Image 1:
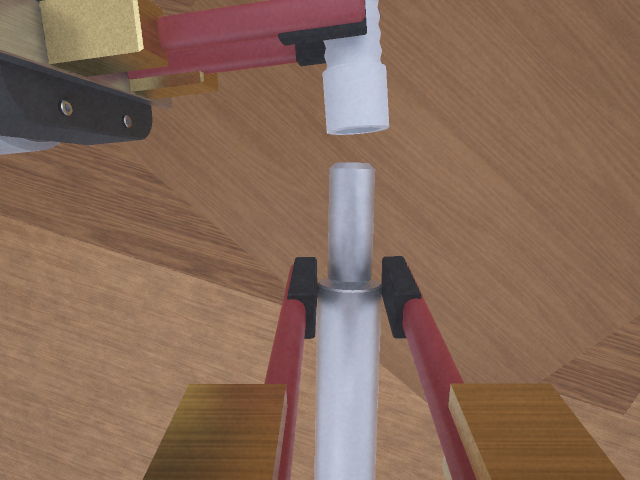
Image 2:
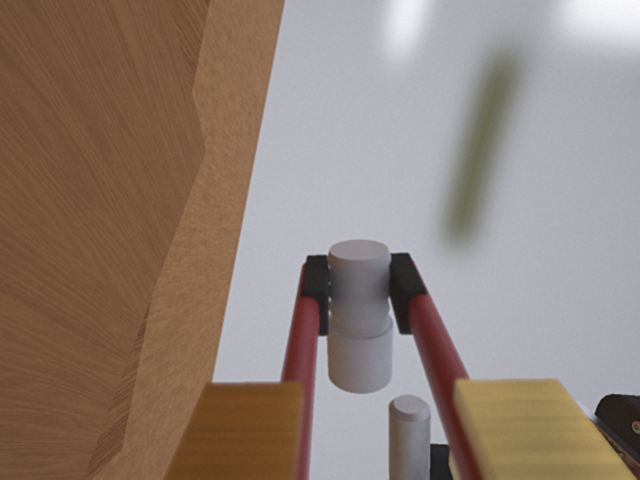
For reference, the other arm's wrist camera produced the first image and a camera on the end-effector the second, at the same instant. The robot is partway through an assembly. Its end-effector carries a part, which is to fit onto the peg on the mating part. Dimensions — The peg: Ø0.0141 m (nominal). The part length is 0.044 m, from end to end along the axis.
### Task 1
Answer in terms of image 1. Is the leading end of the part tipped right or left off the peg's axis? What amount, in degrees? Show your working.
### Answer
Leading end at [357, 130]
20 mm back along its center line: [353, 69]
If it were straight, that would be at [359, 69]
The difference has a component of 5.4 px left
At about 3.0 px/mm, that's 5.4 / 3.0 = 1.8 mm
Its tail end leans asin(1.8 / 20) = 5° that way, so its leading end points right
So: 5° right
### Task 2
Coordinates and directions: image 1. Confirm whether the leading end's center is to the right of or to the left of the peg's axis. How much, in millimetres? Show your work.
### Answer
Leading end at [357, 130], peg at [352, 163]
Gap along the axis ≈ 11.7 mm
Pushed straight on, it lands at [356, 165]
Its miss has a component of 4.6 px right
Scale that way ≈ 3.08 px/mm
Offset = 4.6 / 3.08 = 1.5 mm
So: 1.5 mm right
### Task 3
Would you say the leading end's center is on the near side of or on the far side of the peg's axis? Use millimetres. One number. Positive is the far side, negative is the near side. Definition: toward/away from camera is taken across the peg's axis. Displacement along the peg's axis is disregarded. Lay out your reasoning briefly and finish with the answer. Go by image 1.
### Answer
Image 1: leading end at [357, 130], peg at [352, 163]
Image 2: leading end at [359, 373], peg at [409, 403]
Let g be the gap along the axis, d the offset away from image 1's camera, and s the offset to the right in image 1
s ≈ 1.5 mm
In image 1 it looks 11.0 mm out along the axis: 1.0 g - 0.04 d = 11.0
In image 2 it looks -16.1 mm across the axis (right is positive): -0.97 d - 0.25 s = -16.1
Solving: g = 11.6 mm, d = 16.2 mm
So: 16.2
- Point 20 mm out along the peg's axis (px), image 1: [354, 95]
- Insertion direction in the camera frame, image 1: [-0.01, 0.99, 0.14]
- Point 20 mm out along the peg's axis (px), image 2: [409, 349]
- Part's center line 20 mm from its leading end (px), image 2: [359, 320]
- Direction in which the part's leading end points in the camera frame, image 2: [0.04, 0.94, 0.33]
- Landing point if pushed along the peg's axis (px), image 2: [360, 404]
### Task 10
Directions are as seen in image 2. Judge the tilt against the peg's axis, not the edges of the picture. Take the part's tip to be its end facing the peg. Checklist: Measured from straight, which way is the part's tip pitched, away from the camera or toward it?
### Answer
The tip is pitched 5° away from the camera.
